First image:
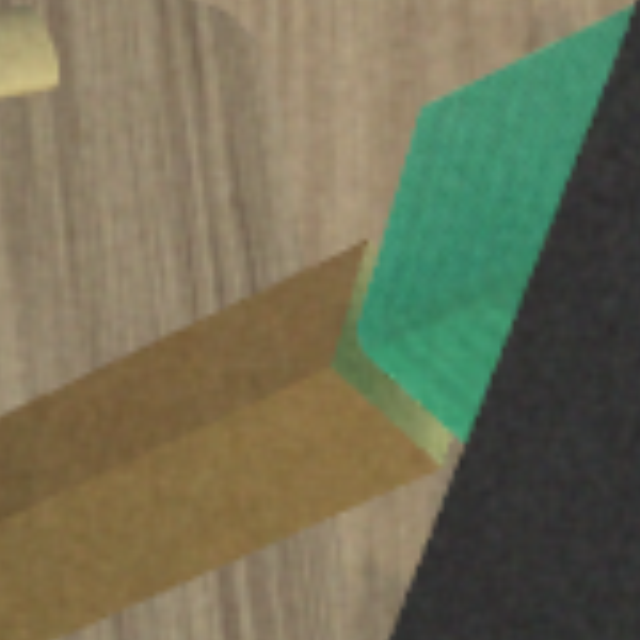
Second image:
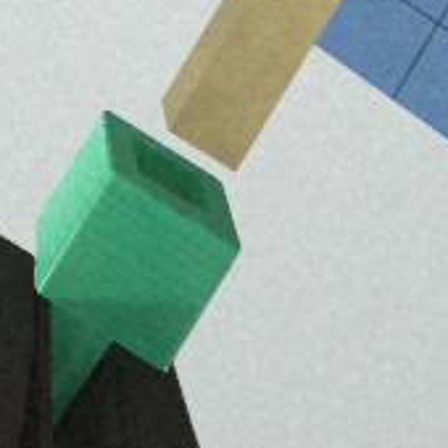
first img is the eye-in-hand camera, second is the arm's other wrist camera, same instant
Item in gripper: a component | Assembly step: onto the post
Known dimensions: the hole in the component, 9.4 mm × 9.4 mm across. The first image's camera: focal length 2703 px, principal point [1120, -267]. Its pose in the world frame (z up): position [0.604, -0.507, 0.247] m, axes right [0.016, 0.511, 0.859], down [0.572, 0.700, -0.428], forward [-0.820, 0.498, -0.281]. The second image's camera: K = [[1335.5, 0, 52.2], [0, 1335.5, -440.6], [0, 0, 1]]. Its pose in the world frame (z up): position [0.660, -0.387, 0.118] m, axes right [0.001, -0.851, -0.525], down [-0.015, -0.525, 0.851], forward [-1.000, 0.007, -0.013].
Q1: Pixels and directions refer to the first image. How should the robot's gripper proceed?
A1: It's lined up and straight, so guide it straight on.
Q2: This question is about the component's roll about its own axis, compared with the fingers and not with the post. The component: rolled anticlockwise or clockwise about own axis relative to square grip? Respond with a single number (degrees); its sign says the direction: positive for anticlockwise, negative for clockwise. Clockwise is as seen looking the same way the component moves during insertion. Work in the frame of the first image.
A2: 0
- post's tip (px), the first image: [405, 352]
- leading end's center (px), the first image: [492, 316]
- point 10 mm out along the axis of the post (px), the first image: [561, 279]
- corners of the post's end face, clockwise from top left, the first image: [368, 238], [474, 338], [443, 467], [330, 367]
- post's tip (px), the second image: [197, 135]
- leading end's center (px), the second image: [170, 174]
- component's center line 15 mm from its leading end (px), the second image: [99, 289]
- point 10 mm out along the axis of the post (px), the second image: [150, 211]
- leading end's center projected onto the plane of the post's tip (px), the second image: [195, 133]
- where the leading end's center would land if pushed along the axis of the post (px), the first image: [408, 354]
